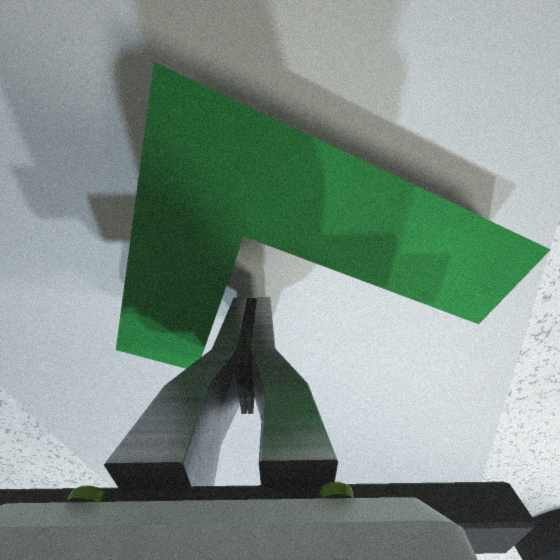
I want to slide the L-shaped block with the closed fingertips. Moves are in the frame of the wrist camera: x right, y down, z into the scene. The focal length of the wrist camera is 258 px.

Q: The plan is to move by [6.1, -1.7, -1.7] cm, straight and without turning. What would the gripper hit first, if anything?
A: The L-shaped block

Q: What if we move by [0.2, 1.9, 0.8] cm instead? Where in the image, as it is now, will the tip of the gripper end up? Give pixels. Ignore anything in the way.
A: [261, 364]
